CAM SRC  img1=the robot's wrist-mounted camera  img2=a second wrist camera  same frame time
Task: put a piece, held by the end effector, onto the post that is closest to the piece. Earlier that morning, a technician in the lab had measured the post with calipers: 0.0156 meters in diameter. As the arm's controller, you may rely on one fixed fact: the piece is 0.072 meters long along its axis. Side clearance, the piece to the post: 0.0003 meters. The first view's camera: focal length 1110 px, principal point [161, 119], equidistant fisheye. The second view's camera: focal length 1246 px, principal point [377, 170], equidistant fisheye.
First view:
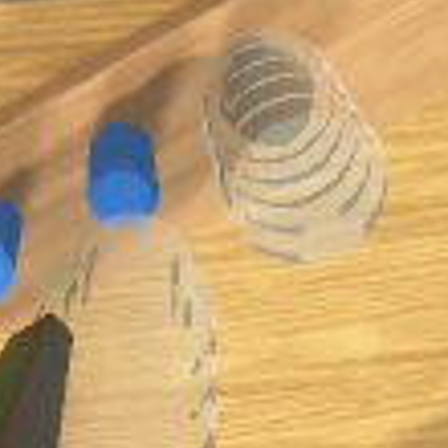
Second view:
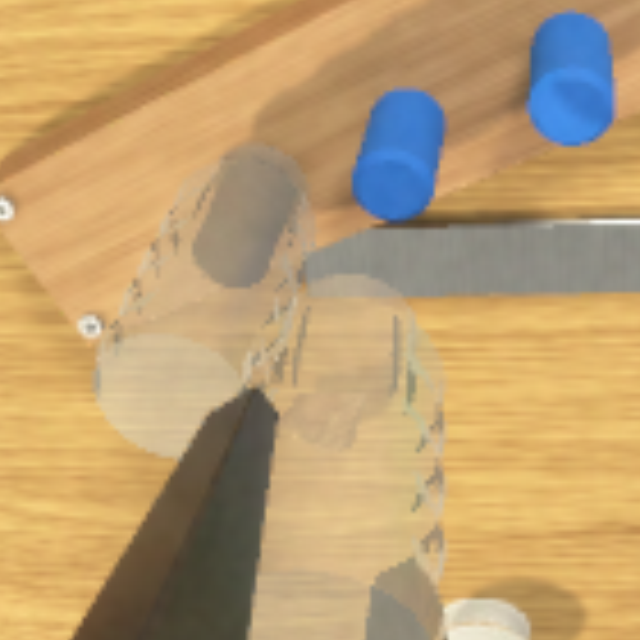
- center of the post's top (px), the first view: [122, 197]
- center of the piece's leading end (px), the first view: [134, 264]
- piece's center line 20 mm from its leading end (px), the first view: [125, 328]
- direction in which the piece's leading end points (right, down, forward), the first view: [0.05, -0.40, 0.91]
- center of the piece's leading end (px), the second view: [350, 331]
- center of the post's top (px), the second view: [391, 189]
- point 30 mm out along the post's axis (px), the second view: [369, 281]
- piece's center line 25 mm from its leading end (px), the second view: [339, 422]
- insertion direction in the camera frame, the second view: [0.13, -0.49, 0.86]
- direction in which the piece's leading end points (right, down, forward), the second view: [0.05, -0.40, 0.91]
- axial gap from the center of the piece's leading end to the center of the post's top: 39.7 mm
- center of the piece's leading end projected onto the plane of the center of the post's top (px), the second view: [382, 204]
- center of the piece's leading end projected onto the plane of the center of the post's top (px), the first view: [130, 183]

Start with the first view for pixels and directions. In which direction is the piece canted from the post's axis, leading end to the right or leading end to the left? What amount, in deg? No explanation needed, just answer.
5 degrees right

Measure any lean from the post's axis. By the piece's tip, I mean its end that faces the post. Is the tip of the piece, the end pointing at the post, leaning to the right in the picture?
Yes

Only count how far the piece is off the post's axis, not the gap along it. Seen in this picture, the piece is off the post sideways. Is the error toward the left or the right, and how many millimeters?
Toward the right, 1.8 mm

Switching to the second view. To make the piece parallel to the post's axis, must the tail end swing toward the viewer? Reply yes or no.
no

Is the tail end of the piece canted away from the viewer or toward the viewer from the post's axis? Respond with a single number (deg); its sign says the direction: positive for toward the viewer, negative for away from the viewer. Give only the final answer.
6

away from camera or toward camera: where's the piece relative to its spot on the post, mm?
away from camera, 3.5 mm

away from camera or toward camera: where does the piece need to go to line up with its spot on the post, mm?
toward camera, 3.5 mm
